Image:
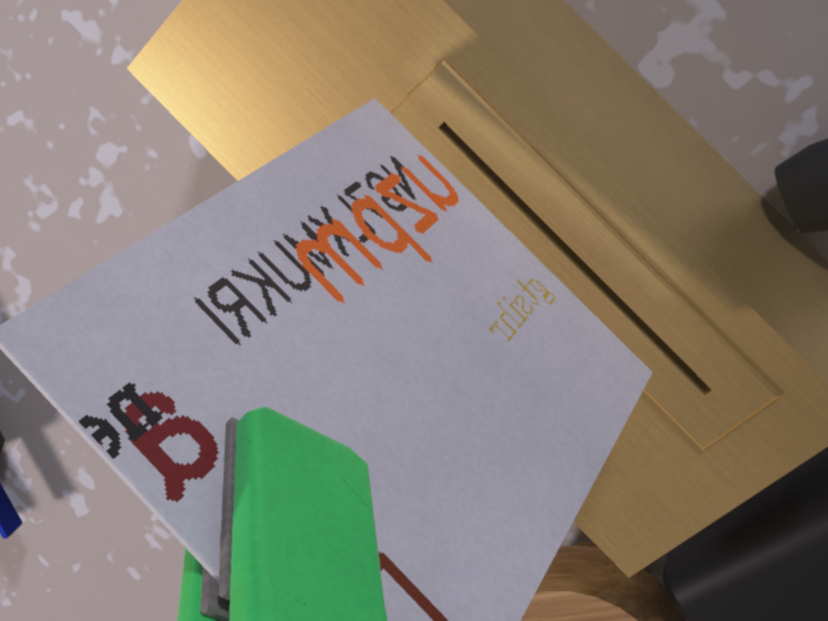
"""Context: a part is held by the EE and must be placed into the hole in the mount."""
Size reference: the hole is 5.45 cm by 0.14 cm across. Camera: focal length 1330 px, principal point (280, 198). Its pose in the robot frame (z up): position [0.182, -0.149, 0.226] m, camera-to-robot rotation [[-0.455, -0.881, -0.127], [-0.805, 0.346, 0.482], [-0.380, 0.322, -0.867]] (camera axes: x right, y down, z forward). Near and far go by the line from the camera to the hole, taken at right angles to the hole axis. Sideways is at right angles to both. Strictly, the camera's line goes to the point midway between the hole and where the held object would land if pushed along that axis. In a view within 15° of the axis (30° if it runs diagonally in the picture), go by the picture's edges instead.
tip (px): (509, 234)
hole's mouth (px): (573, 257)
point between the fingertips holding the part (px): (280, 455)
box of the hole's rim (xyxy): [442, 125, 707, 390]
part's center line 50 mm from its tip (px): (367, 383)
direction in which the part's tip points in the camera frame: [0.45, -0.30, 0.84]
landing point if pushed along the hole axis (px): (523, 214)
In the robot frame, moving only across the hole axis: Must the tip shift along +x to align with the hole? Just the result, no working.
no
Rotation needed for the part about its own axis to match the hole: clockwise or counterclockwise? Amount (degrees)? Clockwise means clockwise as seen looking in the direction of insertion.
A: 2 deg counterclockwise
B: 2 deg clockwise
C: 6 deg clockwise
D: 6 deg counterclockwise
B
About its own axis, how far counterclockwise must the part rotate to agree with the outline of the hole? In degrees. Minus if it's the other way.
-2
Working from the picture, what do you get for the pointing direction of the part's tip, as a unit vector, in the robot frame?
[-0.05, -0.07, -1.00]
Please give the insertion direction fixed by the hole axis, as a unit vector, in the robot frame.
[0.00, 0.00, -1.00]
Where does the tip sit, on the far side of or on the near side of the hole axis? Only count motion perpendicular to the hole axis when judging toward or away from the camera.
near side
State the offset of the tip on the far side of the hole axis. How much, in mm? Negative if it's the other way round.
-2
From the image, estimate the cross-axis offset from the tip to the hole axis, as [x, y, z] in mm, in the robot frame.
[-8.7, -4.0, 0.0]
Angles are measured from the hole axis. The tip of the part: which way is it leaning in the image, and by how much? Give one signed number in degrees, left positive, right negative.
-4°
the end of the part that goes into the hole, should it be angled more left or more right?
left
